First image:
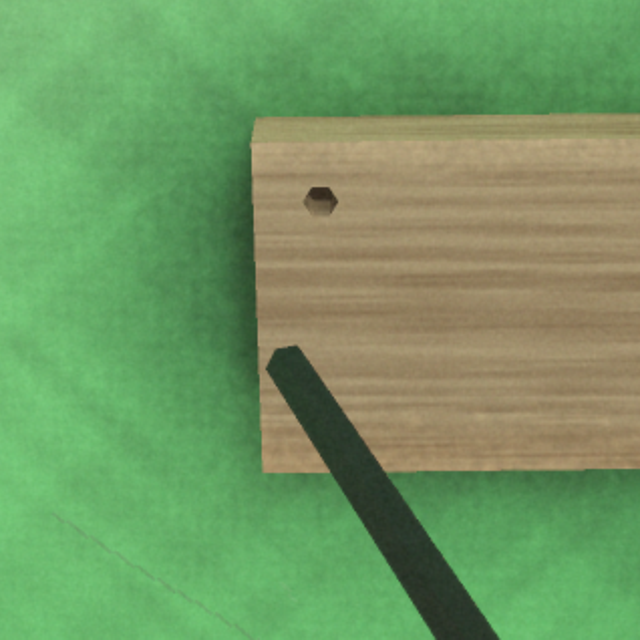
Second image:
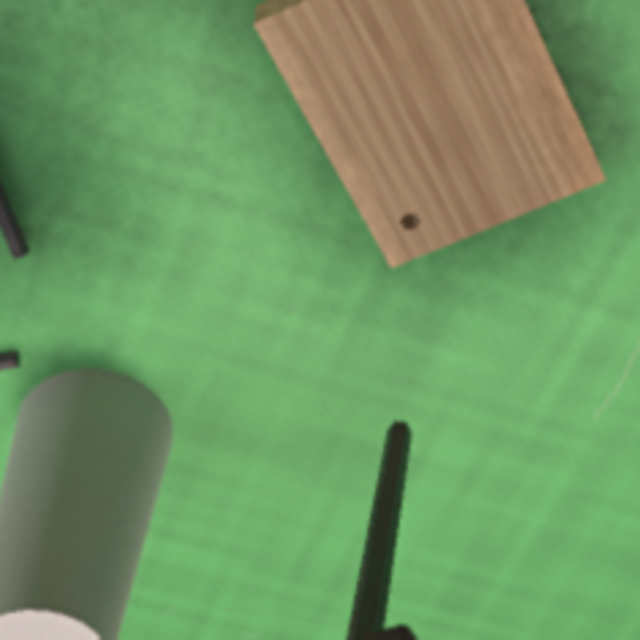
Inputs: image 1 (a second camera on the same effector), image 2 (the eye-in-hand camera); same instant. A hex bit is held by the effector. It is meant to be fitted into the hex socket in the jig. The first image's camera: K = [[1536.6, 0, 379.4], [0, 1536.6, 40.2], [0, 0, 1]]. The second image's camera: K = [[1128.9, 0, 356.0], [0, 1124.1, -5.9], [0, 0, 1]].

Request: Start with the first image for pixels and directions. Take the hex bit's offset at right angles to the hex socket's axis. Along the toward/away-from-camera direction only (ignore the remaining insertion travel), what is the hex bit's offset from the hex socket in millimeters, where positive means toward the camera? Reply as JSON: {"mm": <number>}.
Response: {"mm": 5.6}
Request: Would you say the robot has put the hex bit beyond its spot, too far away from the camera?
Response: No
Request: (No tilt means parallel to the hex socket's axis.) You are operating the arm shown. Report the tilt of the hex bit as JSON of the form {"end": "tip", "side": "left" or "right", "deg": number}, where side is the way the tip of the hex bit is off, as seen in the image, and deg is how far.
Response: {"end": "tip", "side": "left", "deg": 21.0}
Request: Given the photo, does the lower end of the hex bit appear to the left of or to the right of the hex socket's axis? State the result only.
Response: Left
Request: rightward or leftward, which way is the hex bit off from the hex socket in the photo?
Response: leftward
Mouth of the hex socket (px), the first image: (320, 201)
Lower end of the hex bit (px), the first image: (285, 362)
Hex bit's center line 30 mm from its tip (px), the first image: (442, 601)
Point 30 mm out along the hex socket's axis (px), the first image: (310, 339)
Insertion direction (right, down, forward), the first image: [-0.01, -0.30, 0.95]
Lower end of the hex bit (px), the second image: (399, 431)
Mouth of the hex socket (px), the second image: (410, 221)
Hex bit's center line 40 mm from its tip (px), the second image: (370, 605)
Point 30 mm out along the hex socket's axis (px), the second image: (425, 338)
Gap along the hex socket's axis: 44.3 mm
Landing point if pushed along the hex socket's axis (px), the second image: (383, 240)
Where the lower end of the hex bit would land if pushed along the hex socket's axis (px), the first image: (306, 151)
